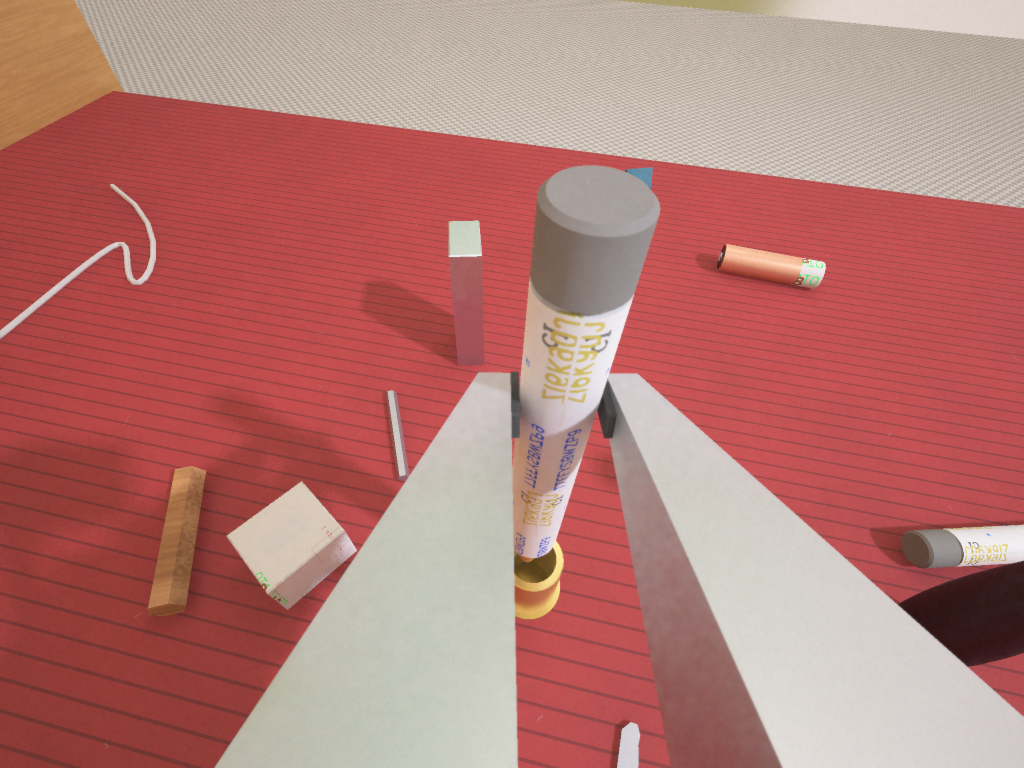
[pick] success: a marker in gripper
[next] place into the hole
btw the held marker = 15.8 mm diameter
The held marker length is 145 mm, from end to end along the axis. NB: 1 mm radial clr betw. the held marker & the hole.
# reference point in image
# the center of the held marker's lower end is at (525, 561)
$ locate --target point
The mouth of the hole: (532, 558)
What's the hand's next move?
Move the marker 2.3 mm right and 2.5 mm away from the camera. Then slide it straight in.
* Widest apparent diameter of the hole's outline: 49 px
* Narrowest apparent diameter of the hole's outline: 47 px
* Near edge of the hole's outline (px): (528, 582)
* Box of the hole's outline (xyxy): [508, 534, 556, 583]
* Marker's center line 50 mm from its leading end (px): (537, 504)
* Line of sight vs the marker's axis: 18°
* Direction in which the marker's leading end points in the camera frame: [-0.04, 0.62, 0.79]
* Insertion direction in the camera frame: [-0.03, 0.63, 0.78]
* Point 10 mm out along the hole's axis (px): (534, 548)
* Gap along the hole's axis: 1.8 mm
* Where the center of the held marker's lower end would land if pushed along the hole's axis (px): (525, 563)
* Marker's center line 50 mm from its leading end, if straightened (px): (535, 502)
